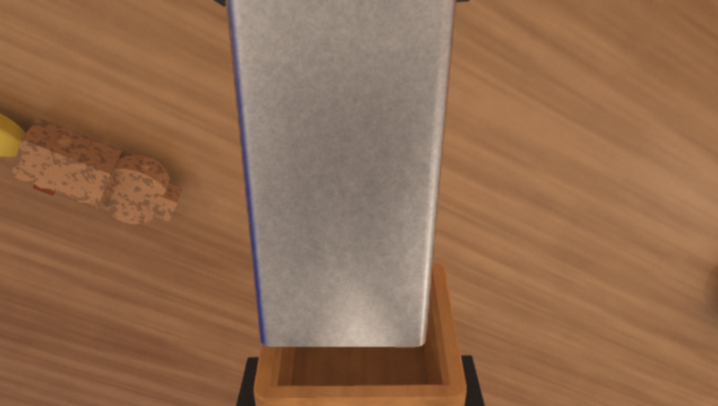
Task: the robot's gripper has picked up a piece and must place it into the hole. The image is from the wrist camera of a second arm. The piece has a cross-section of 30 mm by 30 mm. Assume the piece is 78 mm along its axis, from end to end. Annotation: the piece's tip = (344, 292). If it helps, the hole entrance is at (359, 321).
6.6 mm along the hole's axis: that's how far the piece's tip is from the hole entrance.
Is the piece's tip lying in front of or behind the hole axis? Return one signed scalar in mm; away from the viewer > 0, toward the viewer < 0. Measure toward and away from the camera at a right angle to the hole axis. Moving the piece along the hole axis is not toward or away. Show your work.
Leading end at (344, 292), hole at (359, 321)
Gap along the axis ≈ 6.6 mm
Pushed straight in, it lands at (344, 317)
Its miss has a component of 4.6 px away from the viewer
Scale that way ≈ 3.5 px/mm
Offset = 4.6 / 3.5 = 1.3 mm
So: 1.3

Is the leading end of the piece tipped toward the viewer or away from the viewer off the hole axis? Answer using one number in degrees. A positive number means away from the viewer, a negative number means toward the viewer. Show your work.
If it were straight, the piece would be seen about 48° from end-on
It's seen about 51° from end-on
Its back end leans 51 - 48 = 3° away from the viewer, so its leading end points toward the viewer
So: -3

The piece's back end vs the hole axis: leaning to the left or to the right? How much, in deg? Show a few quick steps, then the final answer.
Leading end at (344, 292)
50 mm back along its center line: (343, 40)
If it were straight, that would be at (337, 46)
The difference has a component of 5.3 px to the right
At about 6.53 px/mm, that's 5.3 / 6.53 = 0.8 mm
Its back end leans asin(0.8 / 50) = 1° that way, so its leading end points to the left
So: Right, 1 deg

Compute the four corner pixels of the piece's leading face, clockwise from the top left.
(276, 248), (414, 249), (427, 347), (258, 346)

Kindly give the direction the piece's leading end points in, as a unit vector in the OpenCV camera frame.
[-0.01, 0.85, 0.53]

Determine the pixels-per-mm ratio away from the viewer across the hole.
3.5

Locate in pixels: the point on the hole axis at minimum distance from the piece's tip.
(359, 297)
